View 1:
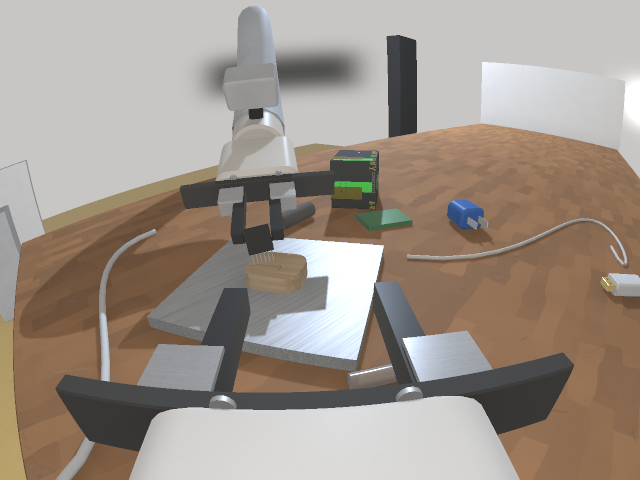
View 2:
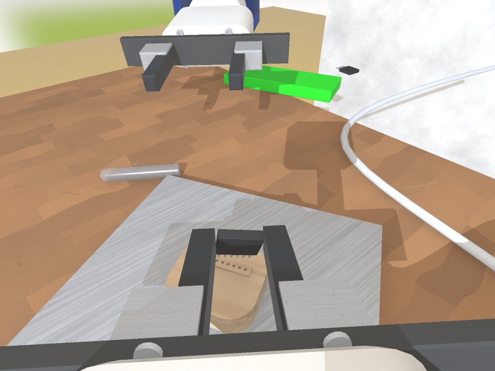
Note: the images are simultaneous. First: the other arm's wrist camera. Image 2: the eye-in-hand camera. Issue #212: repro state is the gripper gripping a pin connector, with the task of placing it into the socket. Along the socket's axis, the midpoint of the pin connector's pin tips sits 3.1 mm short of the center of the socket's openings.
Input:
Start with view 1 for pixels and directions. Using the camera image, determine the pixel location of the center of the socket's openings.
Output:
[267, 265]
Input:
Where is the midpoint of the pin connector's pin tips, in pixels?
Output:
[264, 262]
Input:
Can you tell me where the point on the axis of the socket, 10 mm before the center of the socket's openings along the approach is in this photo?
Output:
[265, 251]
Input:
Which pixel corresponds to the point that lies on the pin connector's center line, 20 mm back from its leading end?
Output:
[256, 232]
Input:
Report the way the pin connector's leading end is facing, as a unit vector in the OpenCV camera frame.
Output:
[0.22, 0.97, 0.12]
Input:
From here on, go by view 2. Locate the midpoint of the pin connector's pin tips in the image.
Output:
[234, 256]
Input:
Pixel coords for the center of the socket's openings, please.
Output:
[231, 264]
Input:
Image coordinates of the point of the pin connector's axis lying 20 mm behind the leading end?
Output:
[240, 238]
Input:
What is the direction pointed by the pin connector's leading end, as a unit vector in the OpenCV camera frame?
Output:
[-0.14, 0.52, 0.84]
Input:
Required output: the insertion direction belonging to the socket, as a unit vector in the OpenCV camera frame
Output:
[0.01, 0.77, 0.63]
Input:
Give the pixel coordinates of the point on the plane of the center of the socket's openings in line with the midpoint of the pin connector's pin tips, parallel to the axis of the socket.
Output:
[234, 261]
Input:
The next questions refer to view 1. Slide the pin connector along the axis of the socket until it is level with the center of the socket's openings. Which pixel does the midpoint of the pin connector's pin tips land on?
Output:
[264, 266]
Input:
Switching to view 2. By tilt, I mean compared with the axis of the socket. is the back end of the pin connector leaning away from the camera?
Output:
no
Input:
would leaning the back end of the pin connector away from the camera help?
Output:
yes
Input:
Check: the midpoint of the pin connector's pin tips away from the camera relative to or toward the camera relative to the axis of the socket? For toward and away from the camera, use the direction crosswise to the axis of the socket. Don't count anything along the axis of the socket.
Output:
away
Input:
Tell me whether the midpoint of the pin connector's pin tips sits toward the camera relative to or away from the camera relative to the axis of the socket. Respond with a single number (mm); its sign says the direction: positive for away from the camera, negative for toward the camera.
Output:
2
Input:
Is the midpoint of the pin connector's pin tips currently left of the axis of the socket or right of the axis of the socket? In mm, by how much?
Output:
right, 2 mm
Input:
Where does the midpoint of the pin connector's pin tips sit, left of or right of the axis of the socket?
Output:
right
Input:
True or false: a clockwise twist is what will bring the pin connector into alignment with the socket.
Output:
True
